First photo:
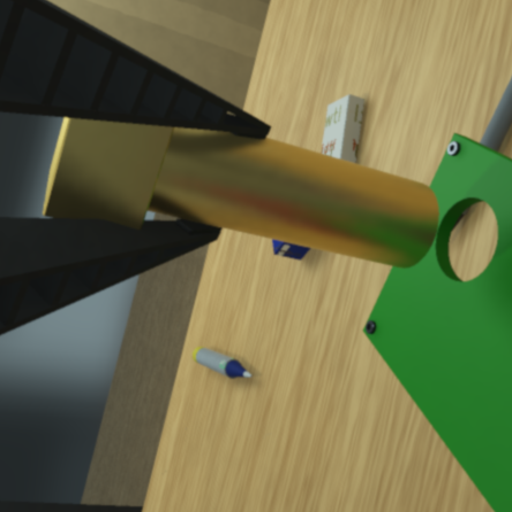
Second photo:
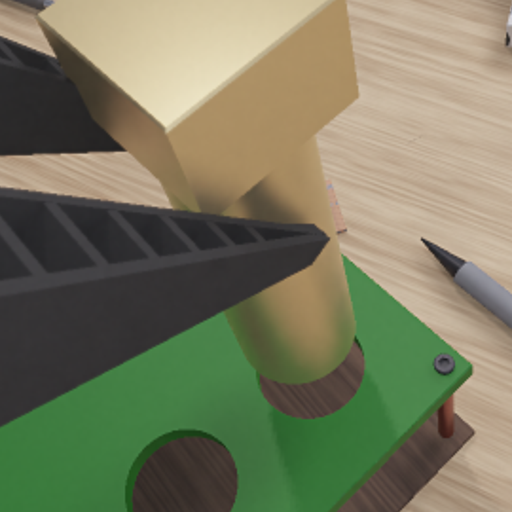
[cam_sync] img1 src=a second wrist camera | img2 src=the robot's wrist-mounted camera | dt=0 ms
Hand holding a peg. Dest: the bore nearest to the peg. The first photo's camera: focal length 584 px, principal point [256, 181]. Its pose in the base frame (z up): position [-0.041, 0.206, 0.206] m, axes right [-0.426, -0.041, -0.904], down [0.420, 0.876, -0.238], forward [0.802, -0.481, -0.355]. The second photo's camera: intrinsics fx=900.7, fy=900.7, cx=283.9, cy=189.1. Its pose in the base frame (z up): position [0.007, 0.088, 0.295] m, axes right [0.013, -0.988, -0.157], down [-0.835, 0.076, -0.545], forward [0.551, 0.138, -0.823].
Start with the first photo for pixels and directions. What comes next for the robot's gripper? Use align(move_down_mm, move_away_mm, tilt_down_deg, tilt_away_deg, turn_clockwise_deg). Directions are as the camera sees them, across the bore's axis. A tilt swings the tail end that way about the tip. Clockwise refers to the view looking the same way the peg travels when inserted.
align(-0.1, -0.1, 0, 0, 0)
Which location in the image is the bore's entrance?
[464, 238]
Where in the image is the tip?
[409, 224]
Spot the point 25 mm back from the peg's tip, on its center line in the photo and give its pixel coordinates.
[347, 208]
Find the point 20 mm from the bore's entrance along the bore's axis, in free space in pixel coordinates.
[419, 227]
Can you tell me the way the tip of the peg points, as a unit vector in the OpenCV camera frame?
[0.90, 0.24, 0.35]
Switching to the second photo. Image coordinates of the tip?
[296, 328]
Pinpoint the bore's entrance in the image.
[309, 365]
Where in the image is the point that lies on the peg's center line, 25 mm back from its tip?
[281, 283]
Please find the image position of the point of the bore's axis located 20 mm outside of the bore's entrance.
[299, 336]
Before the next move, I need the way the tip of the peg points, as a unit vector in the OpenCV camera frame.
[0.16, 0.55, 0.82]
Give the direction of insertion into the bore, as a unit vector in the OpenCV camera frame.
[0.16, 0.55, 0.82]
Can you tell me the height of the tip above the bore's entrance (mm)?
24.6
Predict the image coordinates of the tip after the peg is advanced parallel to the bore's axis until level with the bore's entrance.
[309, 364]
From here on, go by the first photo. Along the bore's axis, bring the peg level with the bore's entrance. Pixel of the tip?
[464, 239]
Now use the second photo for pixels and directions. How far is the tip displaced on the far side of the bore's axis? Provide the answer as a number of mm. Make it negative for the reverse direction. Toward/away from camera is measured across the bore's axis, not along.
0.1
